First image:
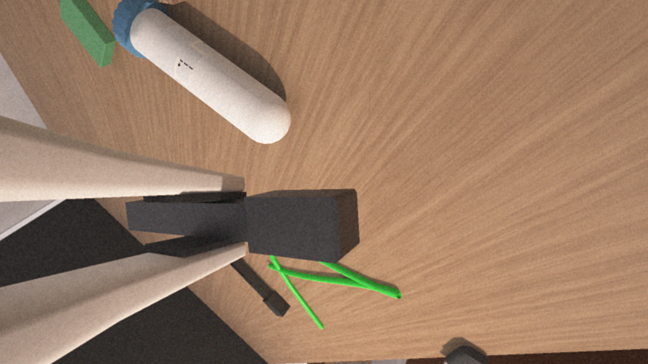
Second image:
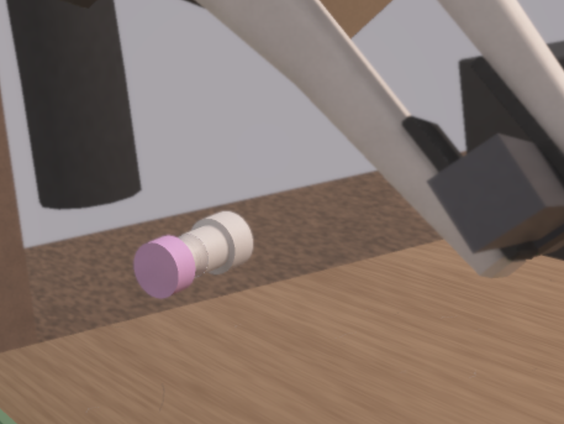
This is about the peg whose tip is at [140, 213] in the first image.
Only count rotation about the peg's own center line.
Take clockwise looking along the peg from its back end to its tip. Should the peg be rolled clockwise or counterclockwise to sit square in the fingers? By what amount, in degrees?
Clockwise, 5.8 degrees
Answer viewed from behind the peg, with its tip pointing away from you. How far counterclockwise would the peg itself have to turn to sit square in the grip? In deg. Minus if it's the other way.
-5.8
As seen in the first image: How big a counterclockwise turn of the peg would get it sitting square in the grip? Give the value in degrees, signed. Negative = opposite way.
-5.8
